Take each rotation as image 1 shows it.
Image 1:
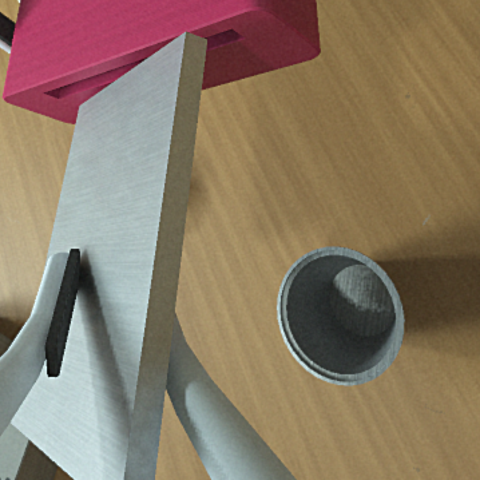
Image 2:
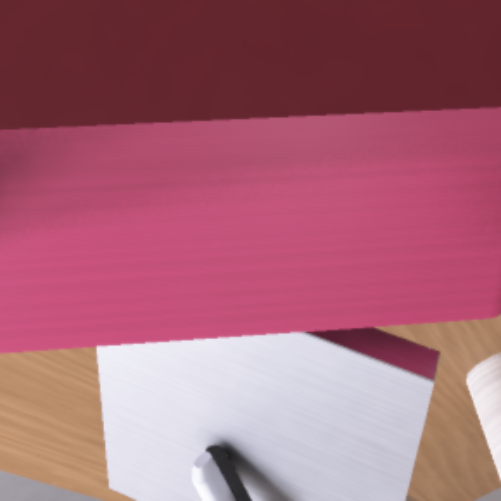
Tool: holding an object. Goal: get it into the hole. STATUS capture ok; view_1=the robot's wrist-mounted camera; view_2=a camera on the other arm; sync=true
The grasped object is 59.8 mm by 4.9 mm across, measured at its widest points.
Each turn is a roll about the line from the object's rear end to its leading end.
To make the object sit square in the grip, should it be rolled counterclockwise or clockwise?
counterclockwise
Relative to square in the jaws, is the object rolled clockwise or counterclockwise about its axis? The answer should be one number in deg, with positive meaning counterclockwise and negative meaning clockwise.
-28
